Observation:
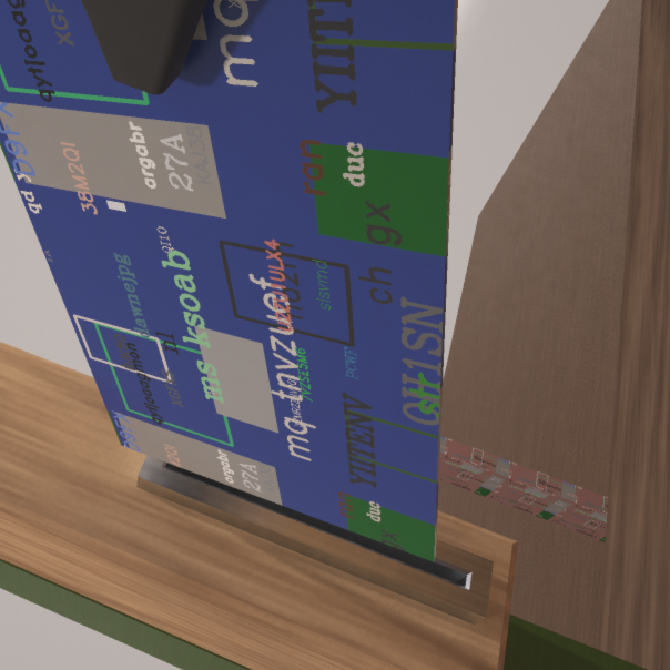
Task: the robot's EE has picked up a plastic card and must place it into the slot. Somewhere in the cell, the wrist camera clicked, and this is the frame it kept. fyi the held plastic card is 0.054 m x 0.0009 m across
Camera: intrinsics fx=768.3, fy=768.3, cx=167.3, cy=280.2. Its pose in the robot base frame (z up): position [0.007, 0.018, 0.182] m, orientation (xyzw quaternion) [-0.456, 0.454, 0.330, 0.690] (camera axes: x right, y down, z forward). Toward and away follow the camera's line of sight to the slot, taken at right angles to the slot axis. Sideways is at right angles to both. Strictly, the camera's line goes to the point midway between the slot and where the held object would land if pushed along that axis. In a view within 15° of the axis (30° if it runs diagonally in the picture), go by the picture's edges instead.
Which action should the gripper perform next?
Swing the plastic card's rear end 20 deg right and 3 deg to the near side, pivoting on its leading end. Roll it 8 deg counterclockwise, as seen from its rear end. Move the plastic card 9 mm right and 8 mm to the far side. Then push it straight in.
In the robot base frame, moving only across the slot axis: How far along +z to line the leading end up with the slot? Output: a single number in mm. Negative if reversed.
-10
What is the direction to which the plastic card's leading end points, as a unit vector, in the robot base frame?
[-0.36, 0.88, -0.32]
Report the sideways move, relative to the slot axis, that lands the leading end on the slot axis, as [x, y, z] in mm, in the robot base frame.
[5.9, 1.7, -10.1]
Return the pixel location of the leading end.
(261, 495)
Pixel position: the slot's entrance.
(312, 518)
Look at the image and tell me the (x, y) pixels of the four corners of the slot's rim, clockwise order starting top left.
(170, 455), (467, 573), (465, 585), (166, 465)
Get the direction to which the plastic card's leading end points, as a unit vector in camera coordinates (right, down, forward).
[0.20, 0.74, 0.64]
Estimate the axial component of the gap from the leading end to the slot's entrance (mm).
15
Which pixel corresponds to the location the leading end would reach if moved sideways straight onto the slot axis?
(332, 485)
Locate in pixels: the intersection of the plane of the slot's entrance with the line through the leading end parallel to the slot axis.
(247, 527)
